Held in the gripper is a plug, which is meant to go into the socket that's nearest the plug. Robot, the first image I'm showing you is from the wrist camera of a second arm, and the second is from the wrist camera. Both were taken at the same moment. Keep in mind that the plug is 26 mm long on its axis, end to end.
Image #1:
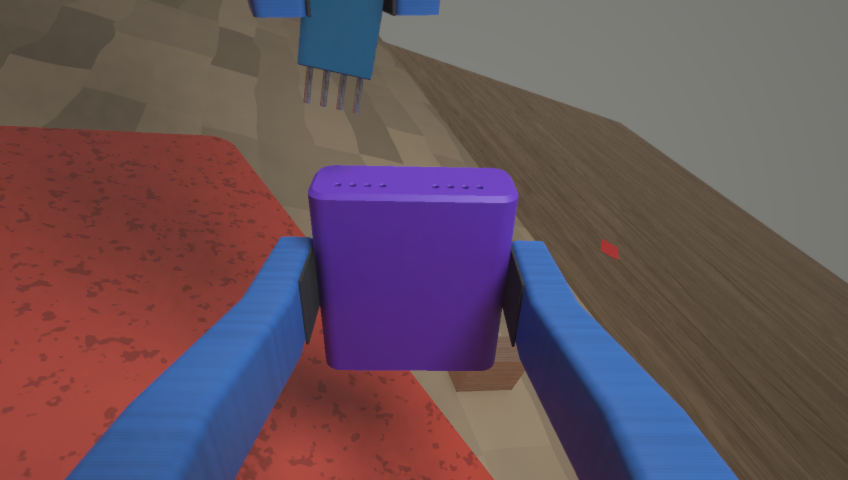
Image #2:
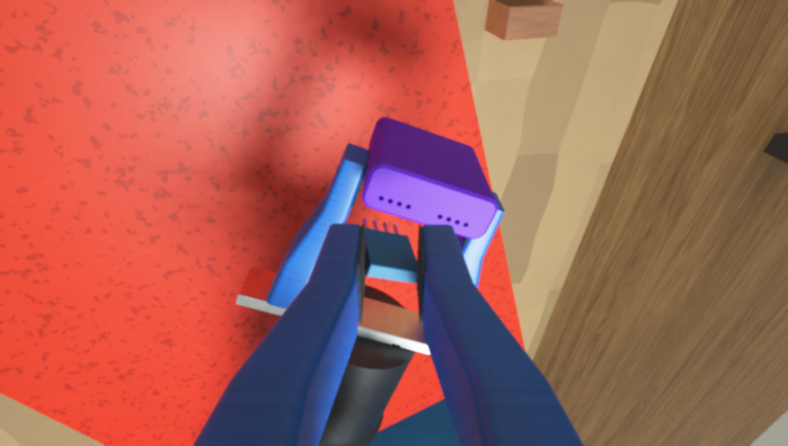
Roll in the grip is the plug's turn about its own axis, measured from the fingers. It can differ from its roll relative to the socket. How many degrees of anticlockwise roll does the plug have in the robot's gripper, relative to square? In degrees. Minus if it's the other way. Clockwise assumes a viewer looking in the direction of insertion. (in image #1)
-19
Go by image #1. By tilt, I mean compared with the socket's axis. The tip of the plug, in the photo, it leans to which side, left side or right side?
left
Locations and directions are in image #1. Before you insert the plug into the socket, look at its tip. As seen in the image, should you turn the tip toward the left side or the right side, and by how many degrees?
The right side, 11 degrees
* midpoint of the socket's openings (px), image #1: [360, 185]
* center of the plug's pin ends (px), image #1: [331, 107]
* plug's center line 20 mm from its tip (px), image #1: [343, 7]
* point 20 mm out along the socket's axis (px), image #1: [356, 99]
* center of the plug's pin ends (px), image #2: [379, 222]
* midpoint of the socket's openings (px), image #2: [394, 202]
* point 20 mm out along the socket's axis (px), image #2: [394, 231]
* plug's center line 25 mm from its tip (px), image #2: [393, 271]
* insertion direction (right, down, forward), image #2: [0.00, -0.51, 0.86]
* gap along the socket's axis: 18.1 mm
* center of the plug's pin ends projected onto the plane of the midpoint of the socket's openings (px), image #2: [380, 197]
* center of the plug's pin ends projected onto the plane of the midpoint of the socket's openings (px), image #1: [336, 184]
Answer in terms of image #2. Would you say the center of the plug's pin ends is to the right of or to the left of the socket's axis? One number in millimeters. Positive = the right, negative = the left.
-5.1
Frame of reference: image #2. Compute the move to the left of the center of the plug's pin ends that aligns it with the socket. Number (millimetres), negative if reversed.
-5.1
